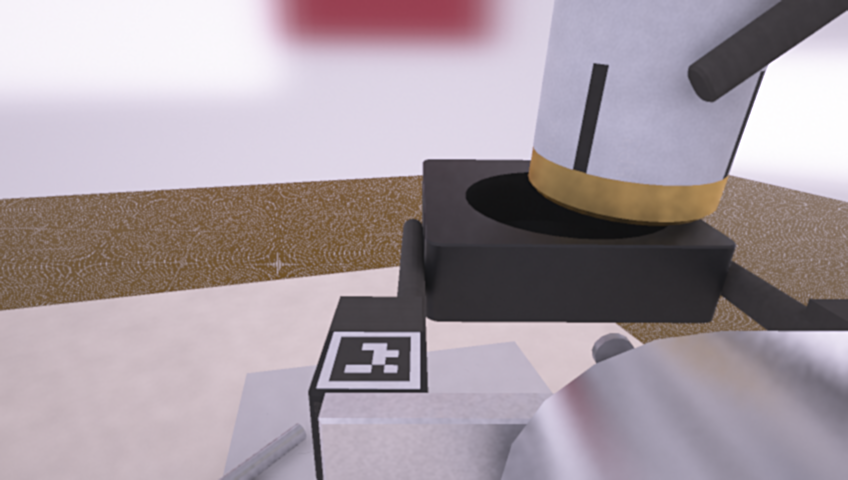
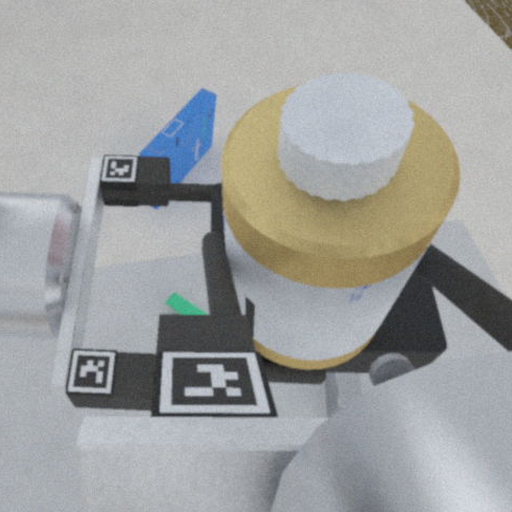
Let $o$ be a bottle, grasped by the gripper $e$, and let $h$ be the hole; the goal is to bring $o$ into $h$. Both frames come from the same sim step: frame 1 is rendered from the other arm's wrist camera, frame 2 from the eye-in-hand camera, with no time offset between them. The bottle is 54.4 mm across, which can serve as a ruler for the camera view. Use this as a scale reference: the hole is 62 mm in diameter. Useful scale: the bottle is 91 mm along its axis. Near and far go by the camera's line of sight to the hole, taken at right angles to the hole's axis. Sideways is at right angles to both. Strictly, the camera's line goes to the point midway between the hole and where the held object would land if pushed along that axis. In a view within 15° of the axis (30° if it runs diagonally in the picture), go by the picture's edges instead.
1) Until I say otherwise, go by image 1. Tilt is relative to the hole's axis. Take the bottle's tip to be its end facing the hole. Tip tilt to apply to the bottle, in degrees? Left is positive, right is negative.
-2°
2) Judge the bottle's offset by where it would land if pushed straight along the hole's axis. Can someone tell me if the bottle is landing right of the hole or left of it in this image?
It's landing right of it.
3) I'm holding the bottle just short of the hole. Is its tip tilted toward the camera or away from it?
Away from the camera.
